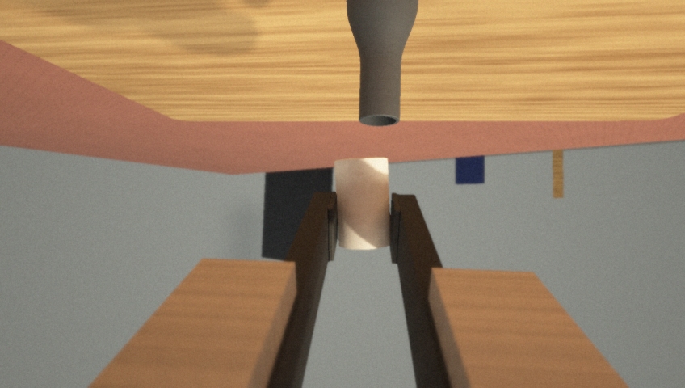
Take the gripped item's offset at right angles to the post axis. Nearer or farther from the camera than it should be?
farther

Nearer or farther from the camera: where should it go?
nearer

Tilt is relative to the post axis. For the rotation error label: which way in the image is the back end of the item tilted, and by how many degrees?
Right, 4°

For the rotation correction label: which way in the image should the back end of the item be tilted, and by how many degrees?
Left, 4°

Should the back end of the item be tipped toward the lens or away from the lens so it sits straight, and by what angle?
Toward the lens, 6°

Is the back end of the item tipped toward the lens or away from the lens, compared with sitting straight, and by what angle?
Away from the lens, 6°

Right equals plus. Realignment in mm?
5.2 mm
